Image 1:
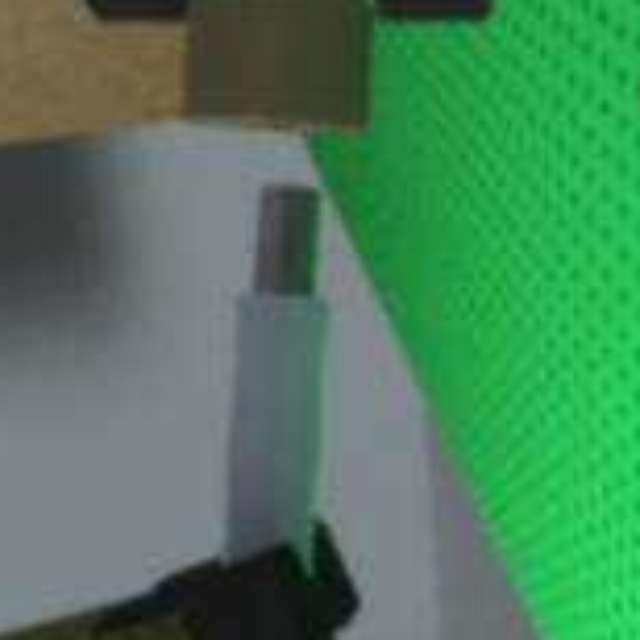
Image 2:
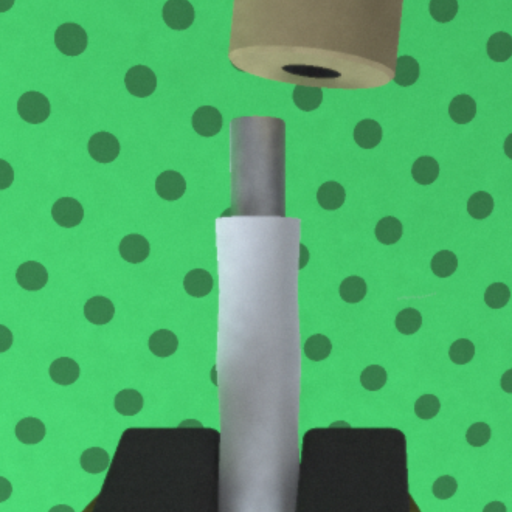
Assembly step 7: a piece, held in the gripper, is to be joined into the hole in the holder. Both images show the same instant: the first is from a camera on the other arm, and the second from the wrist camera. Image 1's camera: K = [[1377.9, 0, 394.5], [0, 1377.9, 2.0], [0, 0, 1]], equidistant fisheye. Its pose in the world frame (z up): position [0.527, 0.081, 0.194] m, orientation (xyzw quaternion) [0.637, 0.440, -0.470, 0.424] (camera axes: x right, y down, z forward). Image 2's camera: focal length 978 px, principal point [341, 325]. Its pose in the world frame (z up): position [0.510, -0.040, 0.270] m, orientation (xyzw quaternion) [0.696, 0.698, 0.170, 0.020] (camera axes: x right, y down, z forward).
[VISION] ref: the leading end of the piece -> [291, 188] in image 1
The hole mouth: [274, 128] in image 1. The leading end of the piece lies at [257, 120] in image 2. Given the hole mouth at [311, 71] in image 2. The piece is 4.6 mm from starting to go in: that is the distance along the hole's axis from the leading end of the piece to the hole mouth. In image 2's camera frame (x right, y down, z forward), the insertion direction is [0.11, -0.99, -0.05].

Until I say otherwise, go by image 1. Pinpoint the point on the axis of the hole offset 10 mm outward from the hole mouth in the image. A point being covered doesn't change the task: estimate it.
[268, 256]

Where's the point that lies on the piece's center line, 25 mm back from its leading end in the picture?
[270, 498]

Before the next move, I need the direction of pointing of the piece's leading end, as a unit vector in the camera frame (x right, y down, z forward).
[0.06, -0.97, 0.25]

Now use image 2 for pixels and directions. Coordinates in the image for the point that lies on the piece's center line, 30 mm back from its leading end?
[259, 457]

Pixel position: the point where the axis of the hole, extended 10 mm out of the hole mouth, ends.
[299, 186]

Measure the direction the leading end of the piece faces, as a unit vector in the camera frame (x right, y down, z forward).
[0.00, -1.00, -0.04]

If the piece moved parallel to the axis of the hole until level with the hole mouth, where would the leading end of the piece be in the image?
[262, 68]

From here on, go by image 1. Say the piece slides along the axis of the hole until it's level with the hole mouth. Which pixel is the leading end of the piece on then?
[293, 131]

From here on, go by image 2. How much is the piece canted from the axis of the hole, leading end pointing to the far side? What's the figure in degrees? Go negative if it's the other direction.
1

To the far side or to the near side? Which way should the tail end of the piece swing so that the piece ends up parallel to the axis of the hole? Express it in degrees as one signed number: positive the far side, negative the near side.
1

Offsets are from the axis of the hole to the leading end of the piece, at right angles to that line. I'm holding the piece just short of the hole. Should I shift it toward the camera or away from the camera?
I should shift it toward the camera.

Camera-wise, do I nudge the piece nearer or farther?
nearer

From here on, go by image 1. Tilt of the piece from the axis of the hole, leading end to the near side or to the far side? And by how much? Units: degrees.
Far side, 6 degrees

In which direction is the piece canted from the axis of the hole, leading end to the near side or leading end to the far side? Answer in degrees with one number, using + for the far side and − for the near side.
6
